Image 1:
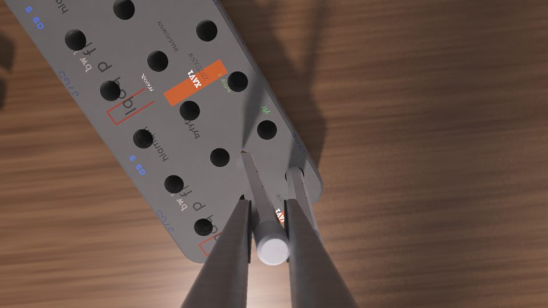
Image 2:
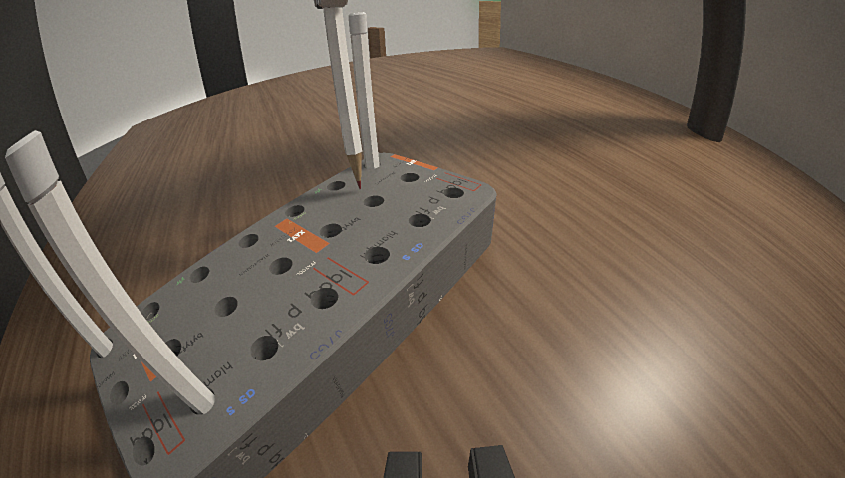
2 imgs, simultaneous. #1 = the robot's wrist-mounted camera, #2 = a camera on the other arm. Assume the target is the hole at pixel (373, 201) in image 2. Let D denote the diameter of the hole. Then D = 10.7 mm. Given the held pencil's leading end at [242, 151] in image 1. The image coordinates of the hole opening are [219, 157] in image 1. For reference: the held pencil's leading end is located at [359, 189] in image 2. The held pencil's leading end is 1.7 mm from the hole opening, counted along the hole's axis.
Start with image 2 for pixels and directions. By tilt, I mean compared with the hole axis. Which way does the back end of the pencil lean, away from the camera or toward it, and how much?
Away from the camera, 7 degrees.

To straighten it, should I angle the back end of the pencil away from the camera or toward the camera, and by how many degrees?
Toward the camera, 7 degrees

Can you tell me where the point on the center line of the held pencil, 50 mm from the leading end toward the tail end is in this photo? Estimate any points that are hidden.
[344, 96]

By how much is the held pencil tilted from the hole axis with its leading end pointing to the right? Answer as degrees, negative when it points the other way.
2

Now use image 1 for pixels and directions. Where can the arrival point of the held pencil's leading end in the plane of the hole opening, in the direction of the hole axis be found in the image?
[242, 150]

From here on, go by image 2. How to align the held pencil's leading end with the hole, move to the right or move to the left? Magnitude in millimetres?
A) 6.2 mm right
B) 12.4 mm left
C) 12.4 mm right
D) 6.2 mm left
A

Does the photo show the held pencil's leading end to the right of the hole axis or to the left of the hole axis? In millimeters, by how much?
left, 6.2 mm

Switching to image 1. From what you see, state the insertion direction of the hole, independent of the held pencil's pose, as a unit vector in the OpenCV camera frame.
[-0.02, -0.24, 0.97]

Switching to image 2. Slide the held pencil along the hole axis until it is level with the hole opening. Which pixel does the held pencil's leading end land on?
[360, 191]

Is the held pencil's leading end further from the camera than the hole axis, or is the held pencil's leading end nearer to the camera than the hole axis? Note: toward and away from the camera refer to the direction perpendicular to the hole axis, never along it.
further

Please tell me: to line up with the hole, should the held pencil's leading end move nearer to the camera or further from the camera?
nearer

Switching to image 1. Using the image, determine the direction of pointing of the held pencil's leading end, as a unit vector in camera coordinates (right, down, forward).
[-0.14, -0.23, 0.96]

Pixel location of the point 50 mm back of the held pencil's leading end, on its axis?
[251, 177]

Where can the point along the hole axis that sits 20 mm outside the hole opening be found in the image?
[215, 167]
